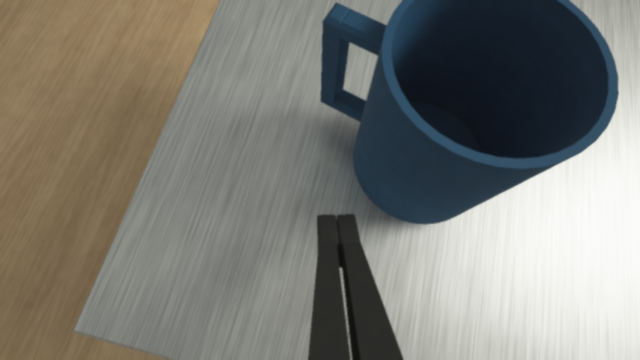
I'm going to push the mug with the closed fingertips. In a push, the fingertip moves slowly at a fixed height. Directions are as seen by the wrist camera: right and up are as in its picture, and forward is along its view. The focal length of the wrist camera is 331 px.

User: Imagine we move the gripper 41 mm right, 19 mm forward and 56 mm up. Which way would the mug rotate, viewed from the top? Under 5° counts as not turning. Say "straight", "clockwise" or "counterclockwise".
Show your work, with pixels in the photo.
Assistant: The push goes from (335, 226) to (413, 113).
In the photo, it goes mostly up.
The center of mass is at (431, 124). Projected to the push's height, it's at (434, 121).
The push's line passes left of the center of mass.
Pushing up, left of the center of mass, turns it clockwise.
Answer: clockwise

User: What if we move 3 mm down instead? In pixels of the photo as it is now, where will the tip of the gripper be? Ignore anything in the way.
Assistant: (335, 233)

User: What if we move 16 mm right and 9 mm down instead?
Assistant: (370, 245)

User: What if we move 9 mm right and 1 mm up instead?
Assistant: (354, 225)

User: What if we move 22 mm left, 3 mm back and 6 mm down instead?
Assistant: (287, 241)

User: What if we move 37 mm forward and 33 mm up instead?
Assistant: (332, 160)

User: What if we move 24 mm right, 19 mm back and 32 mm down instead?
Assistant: (395, 311)

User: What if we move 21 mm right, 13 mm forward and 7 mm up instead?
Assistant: (377, 209)
